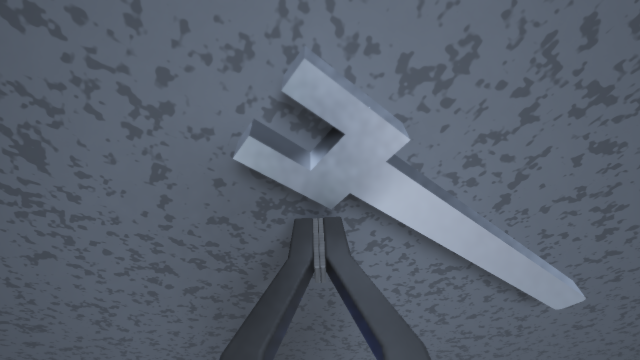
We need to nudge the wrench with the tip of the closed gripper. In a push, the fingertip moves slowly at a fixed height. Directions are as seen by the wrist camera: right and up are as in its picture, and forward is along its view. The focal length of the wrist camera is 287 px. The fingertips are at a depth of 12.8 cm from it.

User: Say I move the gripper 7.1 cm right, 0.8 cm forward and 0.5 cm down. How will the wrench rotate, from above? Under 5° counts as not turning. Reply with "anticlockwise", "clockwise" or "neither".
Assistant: neither

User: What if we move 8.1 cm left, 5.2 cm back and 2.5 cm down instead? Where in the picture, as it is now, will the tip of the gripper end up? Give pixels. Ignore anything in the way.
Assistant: (8, 355)

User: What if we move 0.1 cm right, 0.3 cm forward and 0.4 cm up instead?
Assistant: (320, 216)
